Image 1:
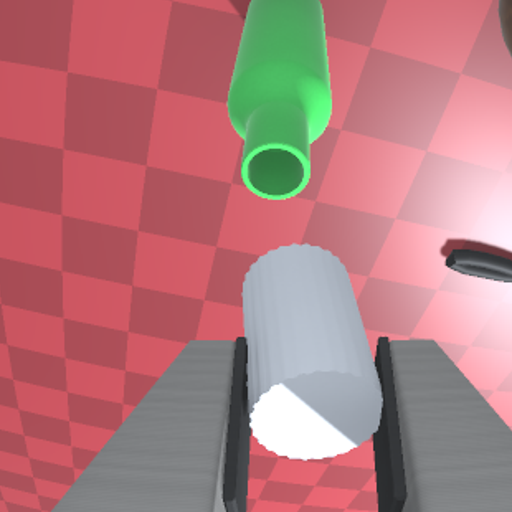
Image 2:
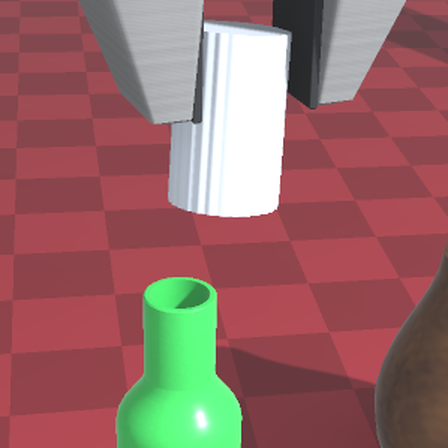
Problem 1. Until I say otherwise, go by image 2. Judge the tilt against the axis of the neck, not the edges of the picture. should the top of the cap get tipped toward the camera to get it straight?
yes
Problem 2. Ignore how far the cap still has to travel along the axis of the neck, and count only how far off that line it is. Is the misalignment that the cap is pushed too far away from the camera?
No
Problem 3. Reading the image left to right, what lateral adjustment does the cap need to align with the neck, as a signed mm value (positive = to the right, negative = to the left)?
-7.4 mm
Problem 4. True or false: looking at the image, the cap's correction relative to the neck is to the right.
False
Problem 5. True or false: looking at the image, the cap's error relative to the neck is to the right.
True
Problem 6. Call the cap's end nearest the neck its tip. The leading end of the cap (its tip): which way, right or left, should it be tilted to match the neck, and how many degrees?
Right, 3°
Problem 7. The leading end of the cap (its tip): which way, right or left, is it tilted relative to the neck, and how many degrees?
Left, 3°
